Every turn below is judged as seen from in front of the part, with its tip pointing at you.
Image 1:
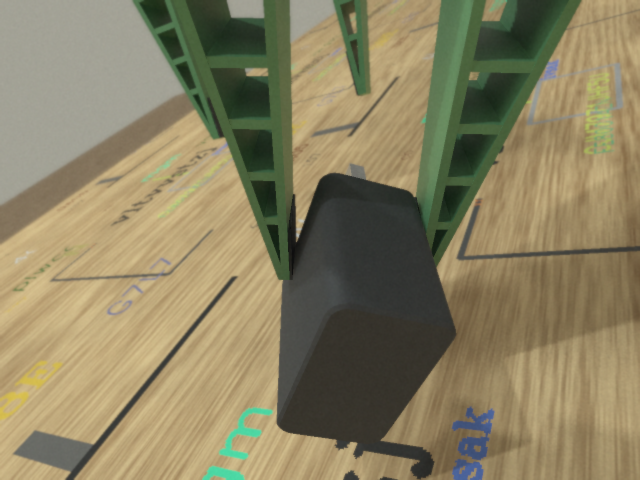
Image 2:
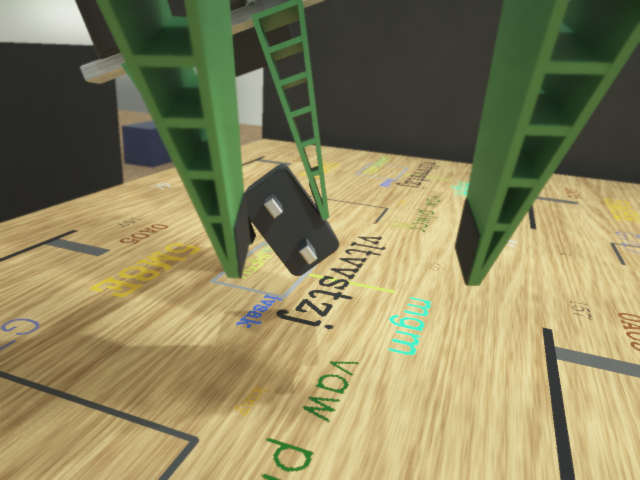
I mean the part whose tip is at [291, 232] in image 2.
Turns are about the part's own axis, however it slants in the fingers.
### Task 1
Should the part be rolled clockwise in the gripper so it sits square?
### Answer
Yes

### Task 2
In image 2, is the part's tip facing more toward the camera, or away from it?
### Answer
Toward
